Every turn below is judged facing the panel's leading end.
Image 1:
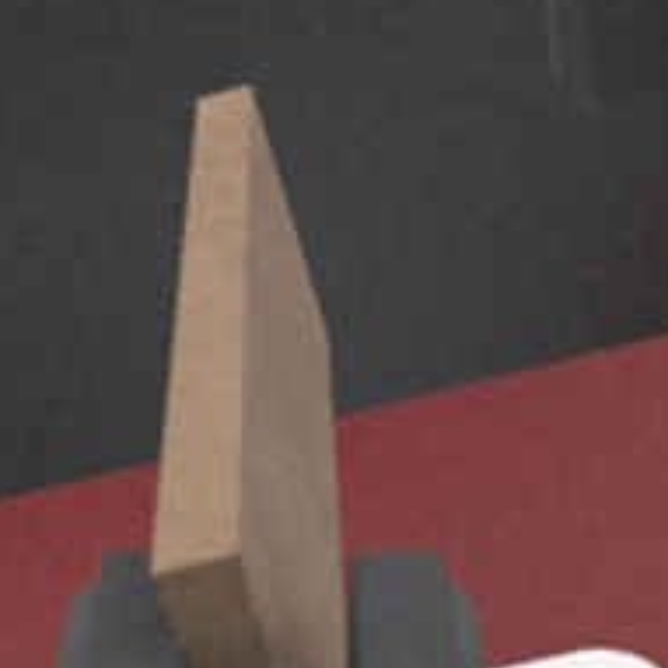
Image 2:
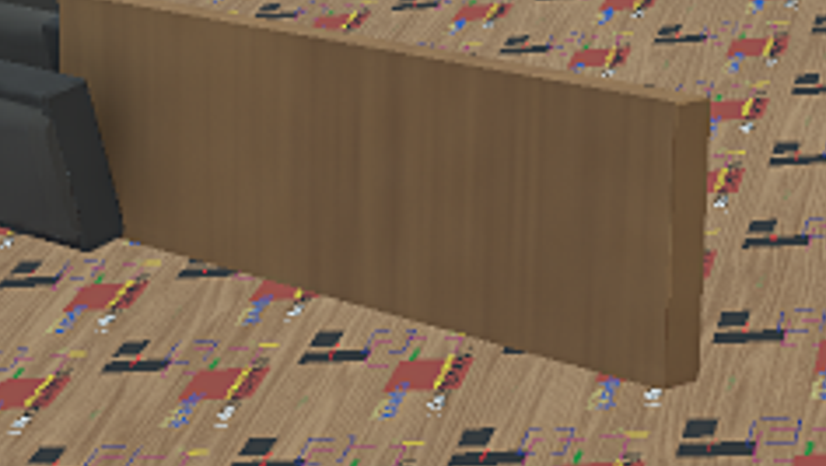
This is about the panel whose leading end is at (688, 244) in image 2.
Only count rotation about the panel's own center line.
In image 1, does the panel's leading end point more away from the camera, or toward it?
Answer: Away
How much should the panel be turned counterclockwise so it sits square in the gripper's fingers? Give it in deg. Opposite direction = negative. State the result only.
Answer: +16.2
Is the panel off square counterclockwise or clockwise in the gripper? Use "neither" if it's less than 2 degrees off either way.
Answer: Clockwise
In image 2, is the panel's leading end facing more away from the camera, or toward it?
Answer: Toward
